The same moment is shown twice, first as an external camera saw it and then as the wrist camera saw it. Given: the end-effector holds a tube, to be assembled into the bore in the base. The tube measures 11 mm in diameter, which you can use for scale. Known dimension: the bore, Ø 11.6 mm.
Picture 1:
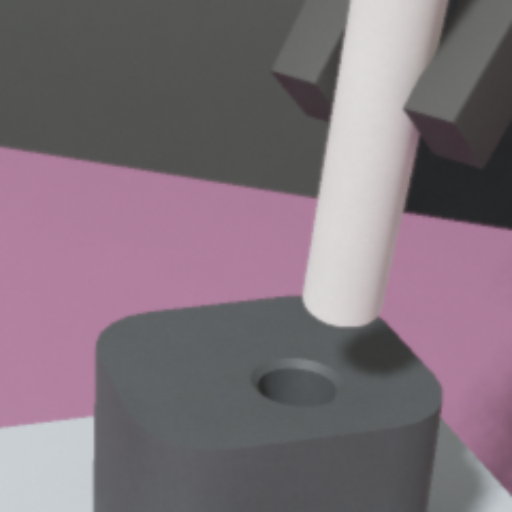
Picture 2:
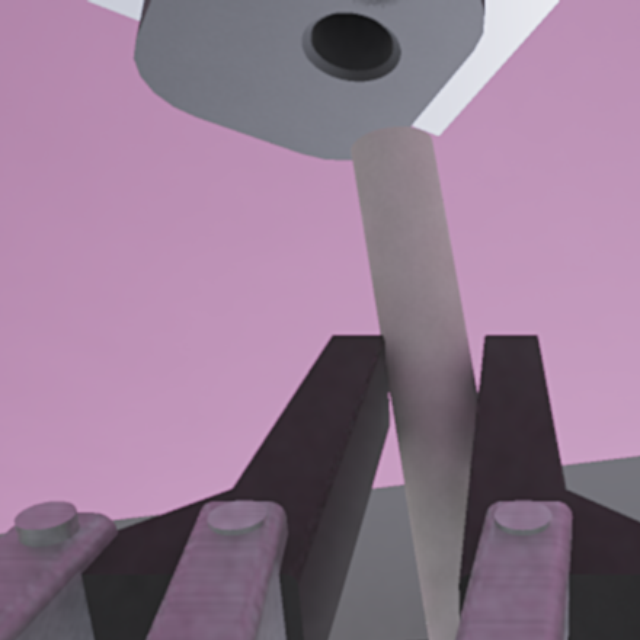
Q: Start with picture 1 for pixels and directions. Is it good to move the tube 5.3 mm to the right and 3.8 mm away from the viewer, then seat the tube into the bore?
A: No. That move goes the wrong way. Swing the tube's rear end 3° to the left and 15° away from the viewer, pivoting on its tip. Move the tube 5.3 mm to the left and 3.8 mm away from the viewer. Then guide it straight in.
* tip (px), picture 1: x=342, y=299
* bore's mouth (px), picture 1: x=297, y=381
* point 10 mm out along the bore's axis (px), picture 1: x=302, y=323
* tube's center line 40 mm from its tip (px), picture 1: x=387, y=63
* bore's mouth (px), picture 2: x=351, y=48
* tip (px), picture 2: x=392, y=147
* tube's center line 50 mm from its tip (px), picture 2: x=454, y=514
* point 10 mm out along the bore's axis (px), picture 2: x=346, y=105
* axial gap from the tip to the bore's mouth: 16.5 mm
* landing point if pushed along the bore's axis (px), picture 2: x=398, y=50
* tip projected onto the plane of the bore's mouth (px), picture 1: x=332, y=399
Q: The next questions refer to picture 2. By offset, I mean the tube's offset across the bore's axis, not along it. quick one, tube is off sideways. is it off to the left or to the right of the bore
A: to the right
